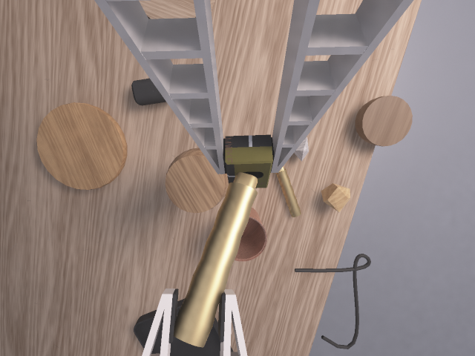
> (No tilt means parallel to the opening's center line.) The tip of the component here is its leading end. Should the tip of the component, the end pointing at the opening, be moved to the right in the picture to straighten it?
No

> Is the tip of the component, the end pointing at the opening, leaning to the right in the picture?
Yes

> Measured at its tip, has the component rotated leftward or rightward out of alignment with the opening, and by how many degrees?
Rightward, 20.5°

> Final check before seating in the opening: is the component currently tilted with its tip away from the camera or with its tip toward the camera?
It is tilted with its tip 2.0° away from the camera.

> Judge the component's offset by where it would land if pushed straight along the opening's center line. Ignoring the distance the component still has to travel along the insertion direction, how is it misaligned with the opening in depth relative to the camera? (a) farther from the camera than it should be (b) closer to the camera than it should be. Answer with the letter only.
b

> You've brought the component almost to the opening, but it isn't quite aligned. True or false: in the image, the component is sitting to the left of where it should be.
True

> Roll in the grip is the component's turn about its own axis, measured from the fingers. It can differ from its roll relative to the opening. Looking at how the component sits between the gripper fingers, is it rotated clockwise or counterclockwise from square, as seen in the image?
Counterclockwise

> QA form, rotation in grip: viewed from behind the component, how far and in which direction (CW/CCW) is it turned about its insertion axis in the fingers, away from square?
14.4° CCW
